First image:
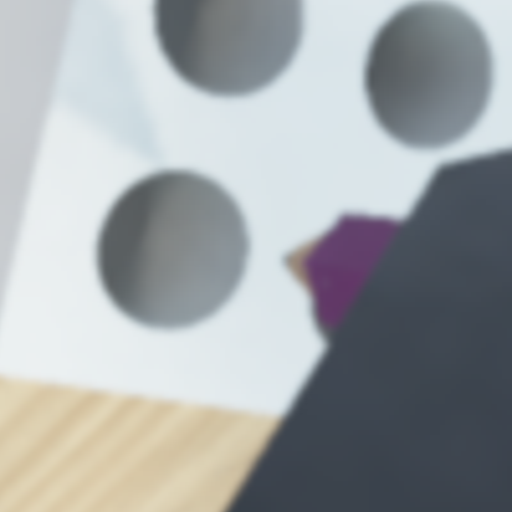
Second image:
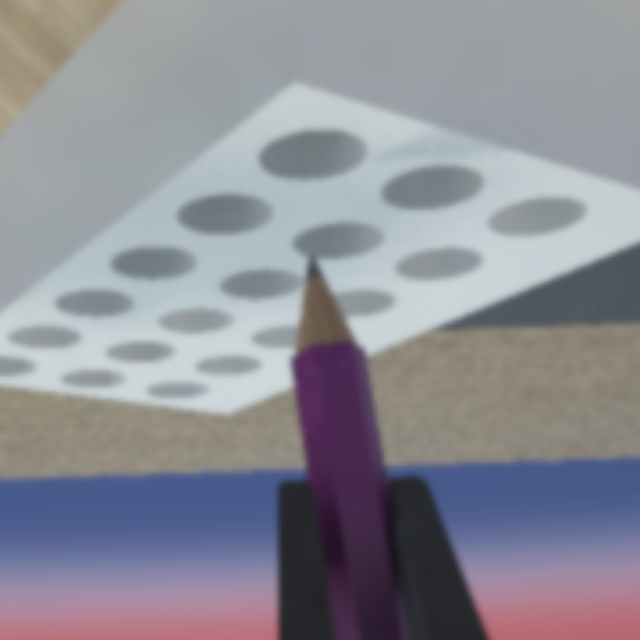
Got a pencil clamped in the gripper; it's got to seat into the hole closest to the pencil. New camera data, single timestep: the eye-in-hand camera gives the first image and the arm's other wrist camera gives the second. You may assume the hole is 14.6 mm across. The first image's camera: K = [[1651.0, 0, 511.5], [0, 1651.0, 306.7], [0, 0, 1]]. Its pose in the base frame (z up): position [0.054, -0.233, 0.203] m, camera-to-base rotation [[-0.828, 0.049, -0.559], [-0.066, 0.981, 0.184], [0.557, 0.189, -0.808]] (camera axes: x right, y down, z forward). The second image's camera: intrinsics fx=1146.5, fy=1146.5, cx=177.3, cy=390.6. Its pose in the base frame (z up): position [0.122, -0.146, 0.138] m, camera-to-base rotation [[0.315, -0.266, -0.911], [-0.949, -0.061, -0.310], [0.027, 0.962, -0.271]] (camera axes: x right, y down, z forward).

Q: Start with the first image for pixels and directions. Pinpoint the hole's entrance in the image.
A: (174, 250)
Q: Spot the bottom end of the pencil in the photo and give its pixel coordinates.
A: (286, 260)
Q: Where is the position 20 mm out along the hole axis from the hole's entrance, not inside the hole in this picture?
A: (274, 291)
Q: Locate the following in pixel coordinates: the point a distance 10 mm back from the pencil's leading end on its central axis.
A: (340, 269)
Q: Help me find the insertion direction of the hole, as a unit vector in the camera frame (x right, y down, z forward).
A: [-0.56, -0.19, 0.81]
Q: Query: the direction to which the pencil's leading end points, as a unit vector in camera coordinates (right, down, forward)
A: [-0.54, -0.10, 0.84]
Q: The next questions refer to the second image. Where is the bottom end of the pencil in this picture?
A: (311, 258)
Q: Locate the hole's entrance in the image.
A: (312, 155)
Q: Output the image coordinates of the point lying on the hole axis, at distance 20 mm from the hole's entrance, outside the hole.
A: (321, 296)
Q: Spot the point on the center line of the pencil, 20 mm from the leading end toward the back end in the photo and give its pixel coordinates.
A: (334, 400)
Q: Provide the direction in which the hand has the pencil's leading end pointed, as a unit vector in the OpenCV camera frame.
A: [-0.12, -0.96, 0.27]
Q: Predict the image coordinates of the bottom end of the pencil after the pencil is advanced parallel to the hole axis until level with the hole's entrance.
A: (306, 172)
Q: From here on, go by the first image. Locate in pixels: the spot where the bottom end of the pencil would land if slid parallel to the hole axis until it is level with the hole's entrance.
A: (223, 236)
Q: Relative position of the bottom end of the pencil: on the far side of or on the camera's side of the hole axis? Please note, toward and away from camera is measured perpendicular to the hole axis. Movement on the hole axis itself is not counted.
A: far side
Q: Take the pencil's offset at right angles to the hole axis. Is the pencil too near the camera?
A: No
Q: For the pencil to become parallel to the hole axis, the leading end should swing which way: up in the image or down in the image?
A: up
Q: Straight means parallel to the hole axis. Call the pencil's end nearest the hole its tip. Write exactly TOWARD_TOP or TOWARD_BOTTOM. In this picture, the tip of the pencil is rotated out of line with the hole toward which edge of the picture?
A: TOWARD_BOTTOM
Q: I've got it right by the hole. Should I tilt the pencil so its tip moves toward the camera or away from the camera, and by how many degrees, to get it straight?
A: Tip toward the camera, 3.3°
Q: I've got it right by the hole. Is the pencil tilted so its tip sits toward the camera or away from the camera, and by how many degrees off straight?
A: Tip away from the camera, 3.3°
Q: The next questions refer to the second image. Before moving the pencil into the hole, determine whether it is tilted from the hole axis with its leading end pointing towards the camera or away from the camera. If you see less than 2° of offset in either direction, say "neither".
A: neither
